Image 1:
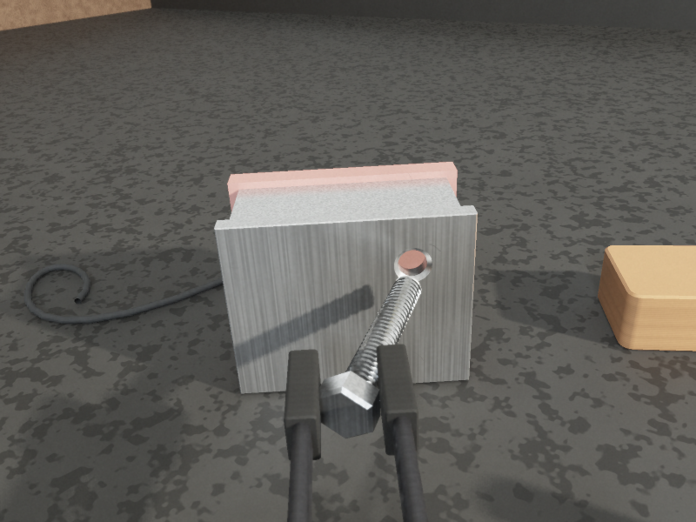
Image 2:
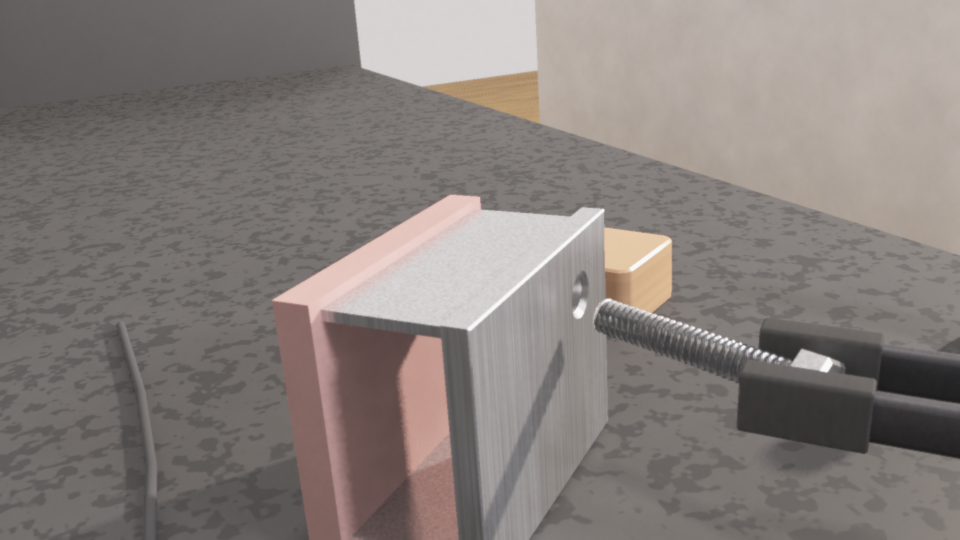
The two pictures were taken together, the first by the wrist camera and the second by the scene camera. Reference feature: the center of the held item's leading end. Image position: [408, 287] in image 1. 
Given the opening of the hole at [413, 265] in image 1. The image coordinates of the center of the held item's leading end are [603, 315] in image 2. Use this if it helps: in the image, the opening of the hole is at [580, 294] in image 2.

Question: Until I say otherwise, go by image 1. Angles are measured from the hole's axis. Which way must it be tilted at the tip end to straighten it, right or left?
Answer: left
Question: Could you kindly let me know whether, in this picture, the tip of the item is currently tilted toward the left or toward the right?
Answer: The tip is tilted toward the right.
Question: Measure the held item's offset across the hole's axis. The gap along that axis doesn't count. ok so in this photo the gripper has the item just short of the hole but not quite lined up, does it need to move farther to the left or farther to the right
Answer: farther to the right
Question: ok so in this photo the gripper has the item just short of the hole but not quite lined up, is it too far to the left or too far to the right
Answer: too far to the left
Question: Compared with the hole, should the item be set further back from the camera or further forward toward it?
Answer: Further forward
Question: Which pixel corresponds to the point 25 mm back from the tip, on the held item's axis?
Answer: [387, 327]
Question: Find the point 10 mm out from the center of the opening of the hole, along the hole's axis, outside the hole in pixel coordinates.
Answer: [416, 279]
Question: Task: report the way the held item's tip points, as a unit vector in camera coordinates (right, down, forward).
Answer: [0.33, -0.47, 0.82]
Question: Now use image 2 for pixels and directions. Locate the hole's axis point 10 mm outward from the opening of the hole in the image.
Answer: [614, 298]
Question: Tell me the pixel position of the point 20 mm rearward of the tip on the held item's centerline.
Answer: [662, 335]
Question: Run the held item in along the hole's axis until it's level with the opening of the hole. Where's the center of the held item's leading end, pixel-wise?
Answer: [577, 312]
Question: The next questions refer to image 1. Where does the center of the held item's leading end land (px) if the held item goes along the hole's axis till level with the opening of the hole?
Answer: [405, 276]
